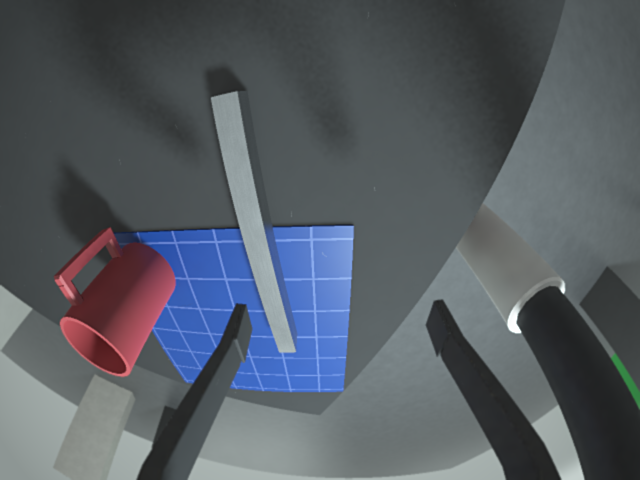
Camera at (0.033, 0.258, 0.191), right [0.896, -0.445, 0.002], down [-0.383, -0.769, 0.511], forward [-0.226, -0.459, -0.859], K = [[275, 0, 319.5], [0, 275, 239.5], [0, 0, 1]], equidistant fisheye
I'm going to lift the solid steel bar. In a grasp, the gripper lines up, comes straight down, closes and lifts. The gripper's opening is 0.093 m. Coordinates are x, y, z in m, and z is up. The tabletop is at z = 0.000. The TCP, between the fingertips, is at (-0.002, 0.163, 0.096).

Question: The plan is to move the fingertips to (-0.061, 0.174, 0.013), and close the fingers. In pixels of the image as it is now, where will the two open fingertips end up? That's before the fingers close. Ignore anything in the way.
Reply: (206, 252) and (318, 252)

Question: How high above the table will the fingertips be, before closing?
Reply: 0.013 m

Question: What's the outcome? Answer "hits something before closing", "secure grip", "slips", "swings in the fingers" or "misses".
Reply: secure grip
